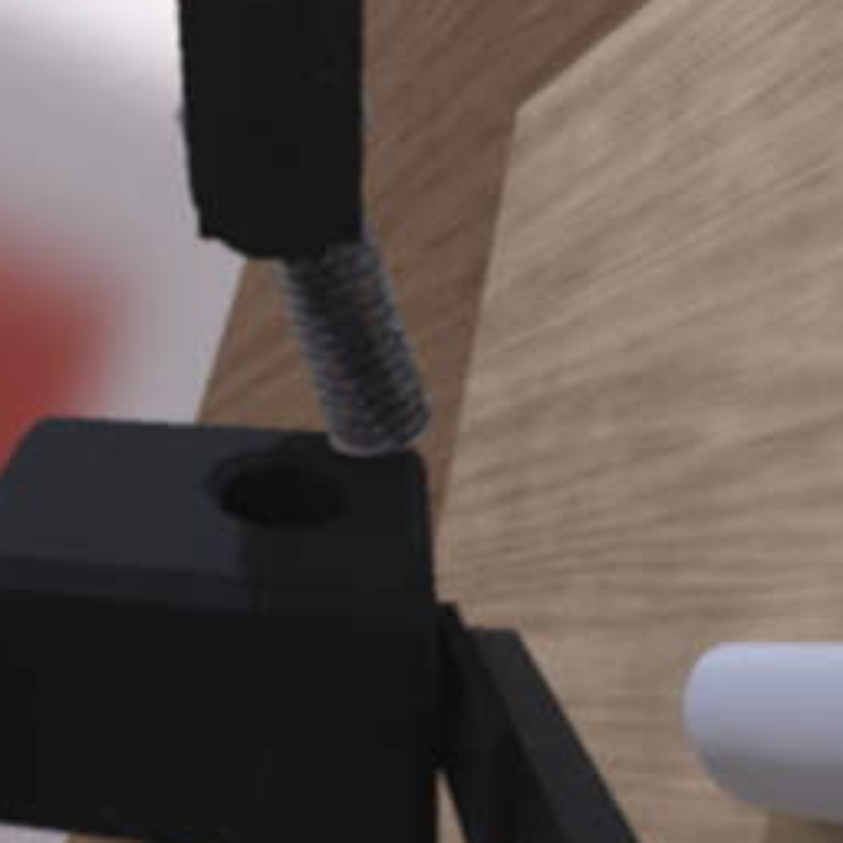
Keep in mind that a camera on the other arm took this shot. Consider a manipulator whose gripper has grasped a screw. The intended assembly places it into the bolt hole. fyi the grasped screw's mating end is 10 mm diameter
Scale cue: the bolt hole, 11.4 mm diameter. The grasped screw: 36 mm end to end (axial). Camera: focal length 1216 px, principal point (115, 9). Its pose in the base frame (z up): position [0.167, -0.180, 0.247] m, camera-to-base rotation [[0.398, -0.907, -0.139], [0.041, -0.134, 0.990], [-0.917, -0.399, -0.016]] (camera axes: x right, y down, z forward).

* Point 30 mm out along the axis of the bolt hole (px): (273, 151)
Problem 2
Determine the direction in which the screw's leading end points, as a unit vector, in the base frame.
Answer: [-0.74, 0.04, -0.67]
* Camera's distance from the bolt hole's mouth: 11.5 cm
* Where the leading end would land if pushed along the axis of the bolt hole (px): (382, 443)
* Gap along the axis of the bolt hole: 1.4 mm
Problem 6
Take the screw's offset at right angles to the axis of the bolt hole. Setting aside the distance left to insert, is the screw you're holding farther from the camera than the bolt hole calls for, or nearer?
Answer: Farther
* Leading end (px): (381, 428)
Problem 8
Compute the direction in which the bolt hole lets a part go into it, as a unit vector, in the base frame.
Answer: [-0.90, 0.00, -0.44]
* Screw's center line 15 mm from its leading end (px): (333, 283)
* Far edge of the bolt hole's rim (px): (284, 452)
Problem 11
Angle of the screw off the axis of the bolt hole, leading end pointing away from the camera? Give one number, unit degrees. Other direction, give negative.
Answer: 5
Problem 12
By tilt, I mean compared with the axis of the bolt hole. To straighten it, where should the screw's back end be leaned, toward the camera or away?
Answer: It should be leaned away from the camera.
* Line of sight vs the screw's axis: 59°
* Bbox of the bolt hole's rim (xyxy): [217, 452, 348, 520]
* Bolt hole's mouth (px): (283, 485)
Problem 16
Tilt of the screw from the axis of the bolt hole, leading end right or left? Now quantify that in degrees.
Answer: Right, 16°
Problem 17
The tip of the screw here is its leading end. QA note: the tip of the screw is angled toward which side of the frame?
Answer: Right
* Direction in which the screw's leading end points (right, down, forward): [0.33, 0.93, 0.16]
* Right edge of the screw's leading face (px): (432, 417)
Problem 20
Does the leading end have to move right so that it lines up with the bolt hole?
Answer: No
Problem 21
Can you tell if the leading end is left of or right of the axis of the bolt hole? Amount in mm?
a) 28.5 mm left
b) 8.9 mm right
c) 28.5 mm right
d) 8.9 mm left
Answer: b
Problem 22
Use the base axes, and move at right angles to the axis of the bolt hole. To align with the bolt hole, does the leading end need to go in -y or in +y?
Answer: -y
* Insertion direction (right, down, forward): [0.04, 0.99, 0.13]
